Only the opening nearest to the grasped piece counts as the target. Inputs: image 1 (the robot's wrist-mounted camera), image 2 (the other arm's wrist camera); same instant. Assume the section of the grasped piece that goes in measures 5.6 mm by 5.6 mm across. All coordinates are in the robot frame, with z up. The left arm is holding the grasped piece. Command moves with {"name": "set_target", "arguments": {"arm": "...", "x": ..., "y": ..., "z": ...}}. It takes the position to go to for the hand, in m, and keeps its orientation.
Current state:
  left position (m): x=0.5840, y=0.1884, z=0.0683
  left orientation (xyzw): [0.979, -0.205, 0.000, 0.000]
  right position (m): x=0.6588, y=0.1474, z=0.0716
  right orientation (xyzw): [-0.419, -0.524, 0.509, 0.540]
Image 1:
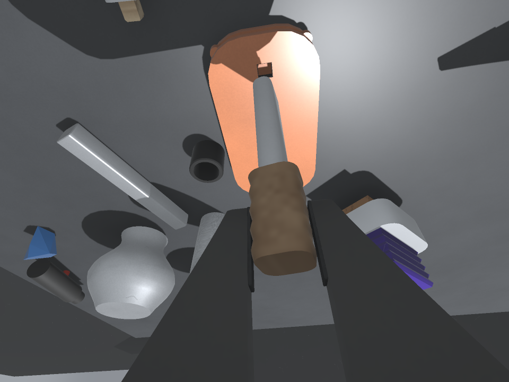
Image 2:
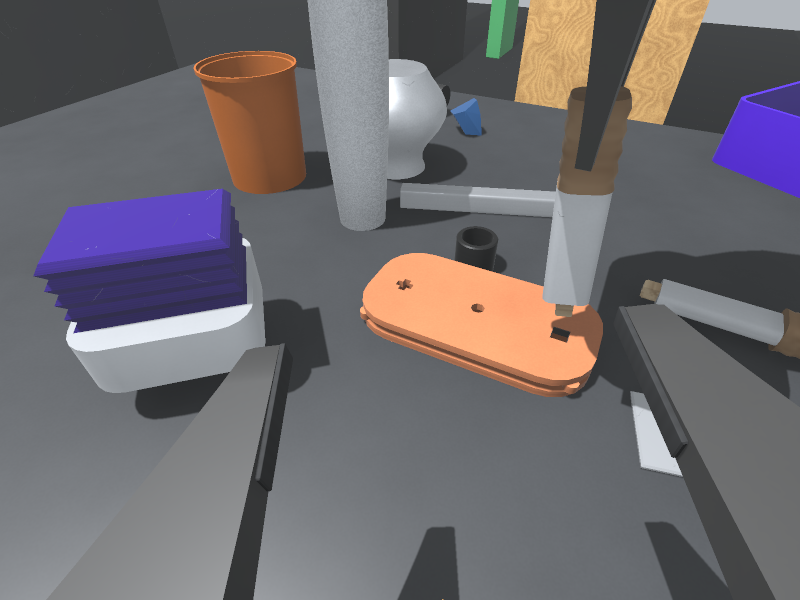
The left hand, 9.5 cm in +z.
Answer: {"name": "set_target", "arguments": {"arm": "left", "x": 0.5840, "y": 0.1884, "z": 0.1633}}
